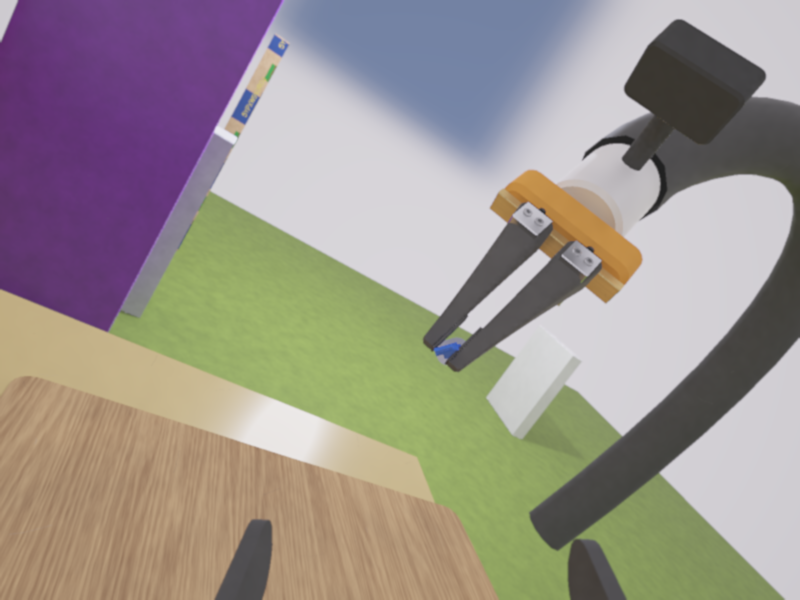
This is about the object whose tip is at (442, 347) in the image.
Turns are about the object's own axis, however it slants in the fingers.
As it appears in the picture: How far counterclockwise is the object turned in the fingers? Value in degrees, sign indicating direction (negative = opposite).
-32
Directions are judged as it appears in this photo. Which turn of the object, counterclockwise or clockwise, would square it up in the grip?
counterclockwise
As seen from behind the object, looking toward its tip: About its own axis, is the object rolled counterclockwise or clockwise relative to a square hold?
counterclockwise
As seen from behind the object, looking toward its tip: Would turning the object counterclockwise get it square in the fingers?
no
